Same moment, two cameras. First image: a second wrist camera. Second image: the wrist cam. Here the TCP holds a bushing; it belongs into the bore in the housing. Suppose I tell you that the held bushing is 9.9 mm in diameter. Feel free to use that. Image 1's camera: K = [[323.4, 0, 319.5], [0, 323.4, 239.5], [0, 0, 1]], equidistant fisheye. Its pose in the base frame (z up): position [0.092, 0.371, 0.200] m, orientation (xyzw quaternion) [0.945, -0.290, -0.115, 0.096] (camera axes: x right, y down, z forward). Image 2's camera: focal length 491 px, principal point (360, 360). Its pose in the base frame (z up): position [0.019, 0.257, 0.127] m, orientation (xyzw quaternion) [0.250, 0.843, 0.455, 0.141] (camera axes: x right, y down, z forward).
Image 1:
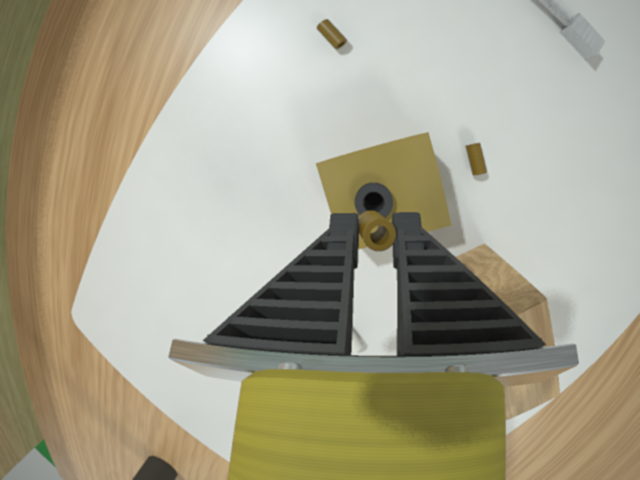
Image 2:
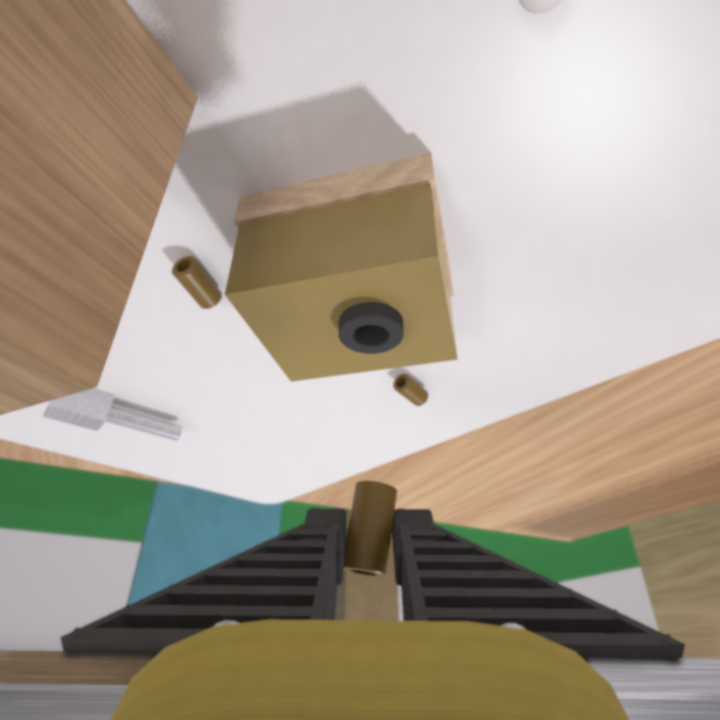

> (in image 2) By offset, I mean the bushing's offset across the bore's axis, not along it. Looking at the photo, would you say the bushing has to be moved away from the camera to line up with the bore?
Yes
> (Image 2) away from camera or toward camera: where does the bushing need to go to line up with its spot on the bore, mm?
away from camera, 1.7 mm
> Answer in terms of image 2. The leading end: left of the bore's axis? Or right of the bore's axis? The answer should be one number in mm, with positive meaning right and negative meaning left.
1.2
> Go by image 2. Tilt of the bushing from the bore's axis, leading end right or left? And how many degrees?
Right, 9.2 degrees
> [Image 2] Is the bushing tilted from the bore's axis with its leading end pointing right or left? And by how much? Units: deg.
Right, 9.2 degrees
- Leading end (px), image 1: (370, 224)
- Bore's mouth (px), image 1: (373, 202)
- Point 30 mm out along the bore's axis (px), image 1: (373, 212)
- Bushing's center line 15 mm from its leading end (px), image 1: (377, 233)
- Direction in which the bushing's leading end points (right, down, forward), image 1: [0.00, -0.21, 0.98]
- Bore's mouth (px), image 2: (370, 336)
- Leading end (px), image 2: (376, 487)
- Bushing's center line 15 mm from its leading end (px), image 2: (366, 554)
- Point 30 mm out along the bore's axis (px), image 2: (371, 432)
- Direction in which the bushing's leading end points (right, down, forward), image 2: [0.17, -0.85, 0.51]
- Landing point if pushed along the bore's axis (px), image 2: (375, 333)
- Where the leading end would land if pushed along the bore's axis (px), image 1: (371, 205)
